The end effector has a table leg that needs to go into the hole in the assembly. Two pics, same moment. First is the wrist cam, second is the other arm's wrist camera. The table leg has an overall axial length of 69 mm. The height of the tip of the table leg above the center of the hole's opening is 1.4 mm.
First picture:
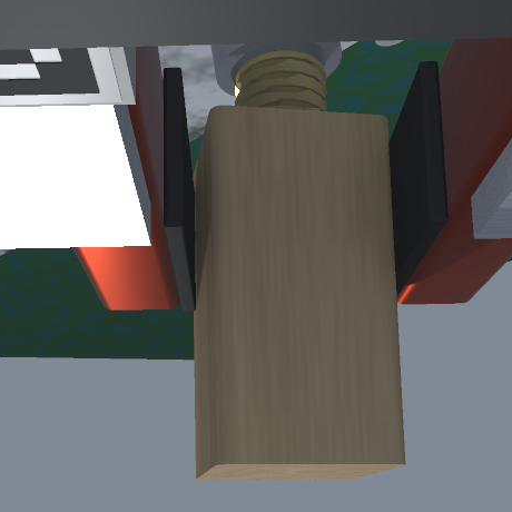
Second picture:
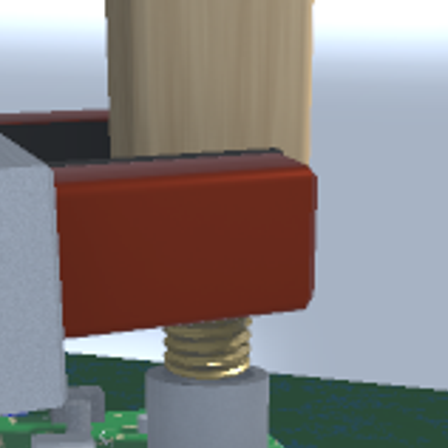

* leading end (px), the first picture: [280, 75]
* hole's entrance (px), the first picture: [278, 67]
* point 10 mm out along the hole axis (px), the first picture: [287, 122]
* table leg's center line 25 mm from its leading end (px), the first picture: [284, 211]
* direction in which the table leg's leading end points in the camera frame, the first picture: [-0.02, -0.98, 0.17]
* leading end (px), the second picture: [207, 365]
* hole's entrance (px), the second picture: [208, 373]
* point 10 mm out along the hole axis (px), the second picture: [208, 317]
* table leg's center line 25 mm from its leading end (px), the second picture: [206, 226]
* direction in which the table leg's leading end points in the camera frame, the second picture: [-0.02, 0.90, 0.44]
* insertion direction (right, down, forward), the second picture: [-0.03, 0.95, 0.30]
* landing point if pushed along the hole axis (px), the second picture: [207, 373]
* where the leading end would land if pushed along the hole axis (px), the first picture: [278, 67]
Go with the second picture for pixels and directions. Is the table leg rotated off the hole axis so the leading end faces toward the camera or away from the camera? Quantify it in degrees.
8.5 degrees away
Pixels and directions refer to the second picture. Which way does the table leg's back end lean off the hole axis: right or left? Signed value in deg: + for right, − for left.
-0.7
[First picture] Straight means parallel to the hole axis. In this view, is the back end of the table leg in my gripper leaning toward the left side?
Yes
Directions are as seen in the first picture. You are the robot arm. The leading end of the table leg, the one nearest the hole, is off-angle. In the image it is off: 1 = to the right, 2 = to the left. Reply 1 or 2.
1
